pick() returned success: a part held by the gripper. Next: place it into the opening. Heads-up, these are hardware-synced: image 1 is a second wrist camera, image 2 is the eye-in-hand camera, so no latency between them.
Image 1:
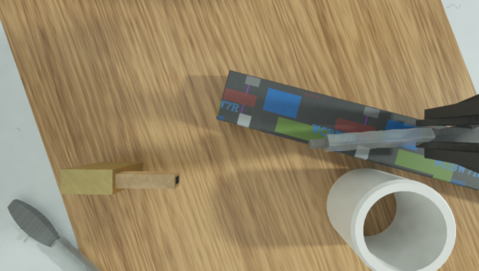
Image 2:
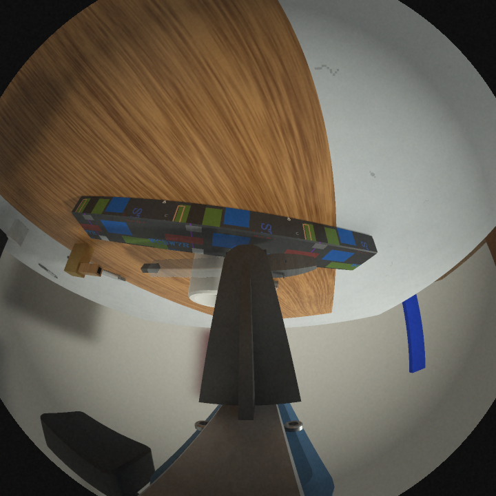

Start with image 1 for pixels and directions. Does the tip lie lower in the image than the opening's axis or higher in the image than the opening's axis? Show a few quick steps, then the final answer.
Tip at [309, 144], opening at [177, 180]
Gap along the axis ≈ 57.3 mm
Pushed straight in, it lands at [174, 144]
Its miss has a component of 35.9 px up in the image
Scale that way ≈ 2.3 px/mm
Offset = 35.9 / 2.3 = 15.6 mm
=> higher

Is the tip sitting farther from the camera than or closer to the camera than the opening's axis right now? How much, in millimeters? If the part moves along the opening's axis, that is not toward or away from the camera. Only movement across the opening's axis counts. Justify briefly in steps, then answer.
Image 1: tip at [309, 144], opening at [177, 180]
Image 2: tip at [143, 268], opening at [99, 270]
Let g be the gap along the axis, d the offset away from image 1's camera, and s the offset downward in image 1
s ≈ -15.7 mm
In image 1 it looks 52.5 mm out along the axis: 0.95 g + 0.31 d + 0.02 s = 52.5
In image 2 it looks -3.1 mm across the axis (down is positive): -0.88 d + 0.48 s = -3.1
Solving: g = 57.2 mm, d = -5.0 mm
=> 5.0 mm closer

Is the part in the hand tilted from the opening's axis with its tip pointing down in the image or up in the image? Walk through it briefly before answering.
Tip at [309, 144]
50 mm back along its center line: [433, 135]
If it were straight, that would be at [434, 144]
The difference has a component of 9.1 px up in the image
At about 2.46 px/mm, that's 9.1 / 2.46 = 3.7 mm
Its rear end leans asin(3.7 / 50) = 4° that way, so its tip points down in the image
=> down
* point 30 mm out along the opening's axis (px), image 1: [244, 180]
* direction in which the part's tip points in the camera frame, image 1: [-1.00, 0.07, 0.05]
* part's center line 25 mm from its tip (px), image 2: [185, 267]
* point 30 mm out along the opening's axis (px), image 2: [126, 272]
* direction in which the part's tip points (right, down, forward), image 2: [-0.99, 0.05, 0.14]
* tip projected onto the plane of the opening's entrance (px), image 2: [83, 264]

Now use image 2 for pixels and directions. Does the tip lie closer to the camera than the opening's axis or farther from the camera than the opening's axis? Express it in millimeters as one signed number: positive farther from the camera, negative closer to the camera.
-16.1
